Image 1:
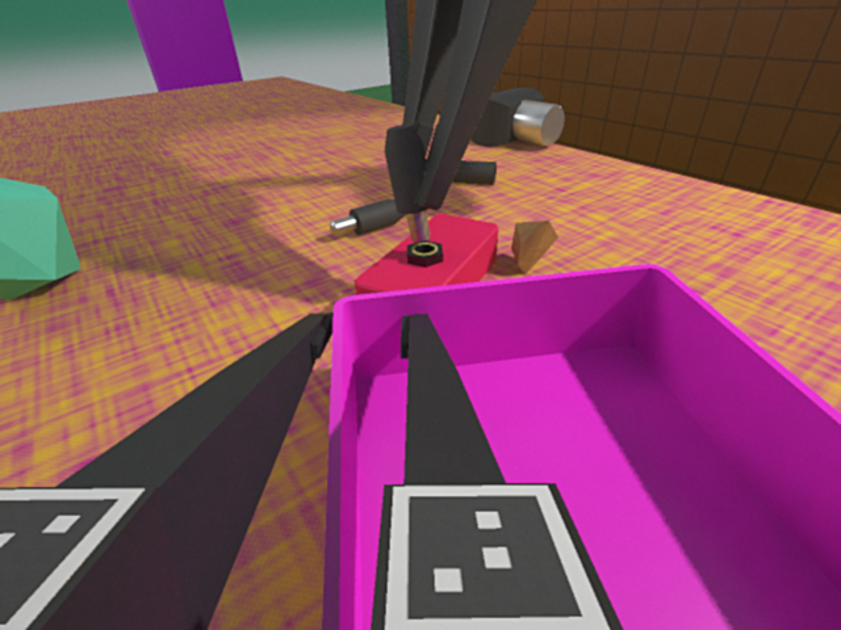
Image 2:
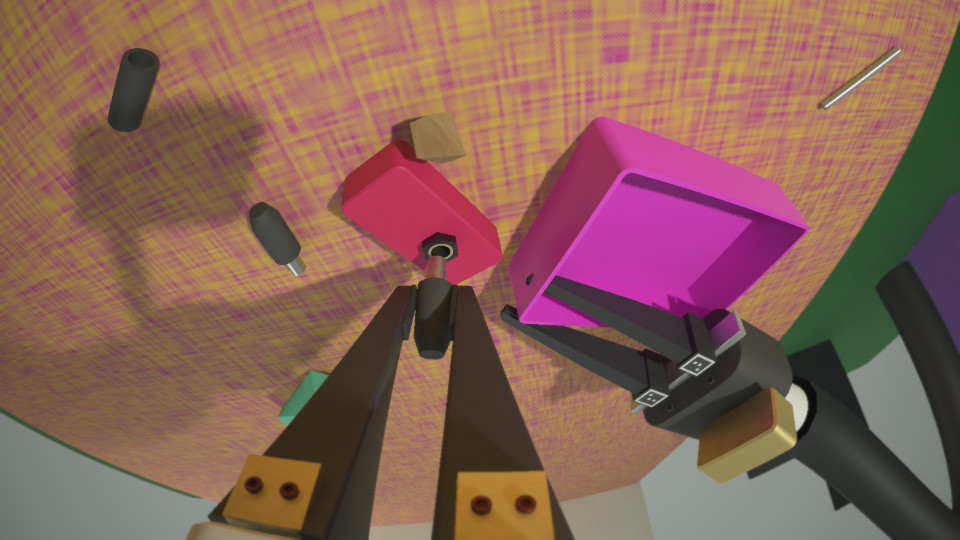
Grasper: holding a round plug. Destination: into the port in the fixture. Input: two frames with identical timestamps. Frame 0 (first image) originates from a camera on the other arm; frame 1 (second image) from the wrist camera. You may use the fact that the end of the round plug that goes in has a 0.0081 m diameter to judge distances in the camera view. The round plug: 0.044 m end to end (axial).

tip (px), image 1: (421, 240)
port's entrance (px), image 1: (424, 248)
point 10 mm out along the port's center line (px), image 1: (423, 226)
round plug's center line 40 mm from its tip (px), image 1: (402, 138)
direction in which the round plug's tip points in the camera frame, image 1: [0.18, 0.84, 0.51]
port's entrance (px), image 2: (440, 252)
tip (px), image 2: (437, 258)
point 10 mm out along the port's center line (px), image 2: (442, 270)
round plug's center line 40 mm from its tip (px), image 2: (432, 345)
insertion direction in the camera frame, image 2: [-0.13, -0.78, 0.61]
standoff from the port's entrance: 3.1 mm
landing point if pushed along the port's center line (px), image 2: (436, 253)
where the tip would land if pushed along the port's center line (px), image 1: (421, 247)

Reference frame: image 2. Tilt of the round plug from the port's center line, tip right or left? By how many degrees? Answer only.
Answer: right, 8°

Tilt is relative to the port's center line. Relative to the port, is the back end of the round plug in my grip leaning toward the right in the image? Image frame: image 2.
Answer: No

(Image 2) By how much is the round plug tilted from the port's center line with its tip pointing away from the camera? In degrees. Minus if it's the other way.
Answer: -5

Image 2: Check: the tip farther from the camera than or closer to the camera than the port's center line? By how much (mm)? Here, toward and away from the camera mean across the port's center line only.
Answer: farther, 0.6 mm

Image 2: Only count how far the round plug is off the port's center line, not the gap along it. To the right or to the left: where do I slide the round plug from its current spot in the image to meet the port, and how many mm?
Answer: To the right, 1.8 mm

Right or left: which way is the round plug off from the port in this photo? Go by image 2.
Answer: It's off to the left.

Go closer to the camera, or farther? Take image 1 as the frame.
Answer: Closer.

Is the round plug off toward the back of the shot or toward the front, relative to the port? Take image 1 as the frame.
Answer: Toward the back

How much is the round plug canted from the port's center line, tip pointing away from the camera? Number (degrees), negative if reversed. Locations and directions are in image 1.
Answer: -5

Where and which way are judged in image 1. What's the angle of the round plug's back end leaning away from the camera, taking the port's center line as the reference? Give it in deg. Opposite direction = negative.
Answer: 5
